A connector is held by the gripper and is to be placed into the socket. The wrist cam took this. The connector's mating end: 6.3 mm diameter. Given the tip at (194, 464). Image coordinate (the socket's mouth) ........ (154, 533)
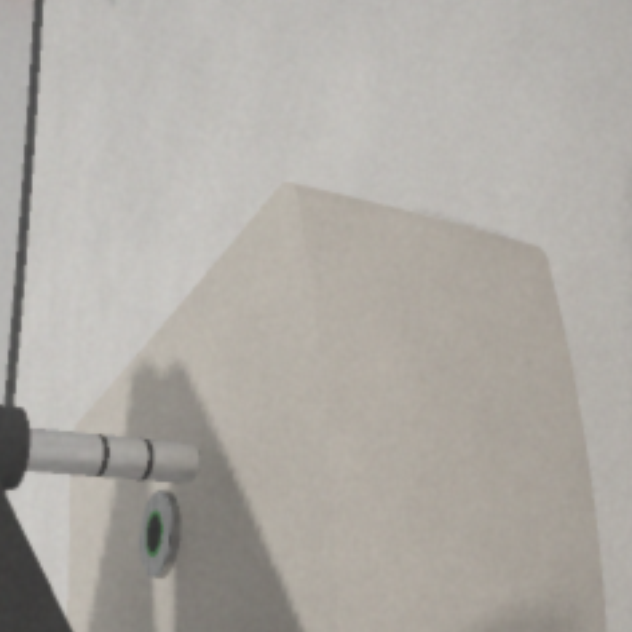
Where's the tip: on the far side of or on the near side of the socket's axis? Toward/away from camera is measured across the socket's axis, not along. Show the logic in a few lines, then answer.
Tip at (194, 464), socket at (154, 533)
Gap along the axis ≈ 1.8 mm
Pushed straight in, it lands at (204, 465)
Its miss has a component of 43.8 px to the near side
Scale that way ≈ 2.24 px/mm
Offset = 43.8 / 2.24 = 19.6 mm
Answer: near side
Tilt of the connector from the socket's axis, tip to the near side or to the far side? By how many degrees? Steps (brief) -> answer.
Tip at (194, 464)
20 mm back along its center line: (78, 453)
If it were straight, that would be at (73, 452)
The difference has a component of 4.8 px to the near side
At about 1.81 px/mm, that's 4.8 / 1.81 = 2.7 mm
Its tail end leans asin(2.7 / 20) = 8° that way, so its tip points to the far side
Answer: 8° to the far side
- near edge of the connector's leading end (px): (201, 464)
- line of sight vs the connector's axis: 59°
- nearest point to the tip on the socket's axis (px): (144, 533)
